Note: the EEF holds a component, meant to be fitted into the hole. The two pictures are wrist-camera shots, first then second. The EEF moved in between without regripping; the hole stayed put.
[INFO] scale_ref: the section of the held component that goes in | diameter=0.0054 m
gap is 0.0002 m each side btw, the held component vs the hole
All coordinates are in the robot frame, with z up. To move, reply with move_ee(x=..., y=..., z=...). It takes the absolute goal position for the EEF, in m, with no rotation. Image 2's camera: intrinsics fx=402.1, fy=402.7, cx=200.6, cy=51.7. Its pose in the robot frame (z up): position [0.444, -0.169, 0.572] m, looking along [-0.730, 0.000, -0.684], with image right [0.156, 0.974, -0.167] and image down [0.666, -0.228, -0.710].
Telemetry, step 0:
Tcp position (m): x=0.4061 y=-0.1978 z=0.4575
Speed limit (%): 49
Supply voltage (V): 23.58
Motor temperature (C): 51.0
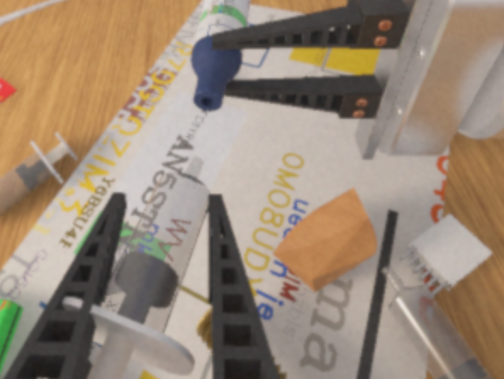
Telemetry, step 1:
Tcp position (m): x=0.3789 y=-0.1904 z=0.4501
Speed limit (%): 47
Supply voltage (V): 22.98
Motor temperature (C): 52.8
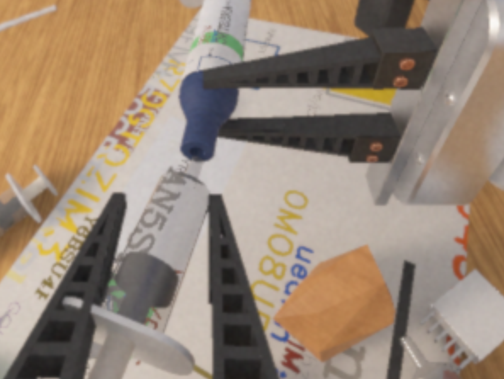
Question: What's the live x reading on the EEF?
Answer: 0.3789 m
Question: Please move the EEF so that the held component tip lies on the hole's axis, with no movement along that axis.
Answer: move_ee(x=0.3787, y=-0.1899, z=0.4544)
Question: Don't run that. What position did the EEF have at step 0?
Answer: x=0.4061 y=-0.1978 z=0.4575
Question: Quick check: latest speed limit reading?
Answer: 47%
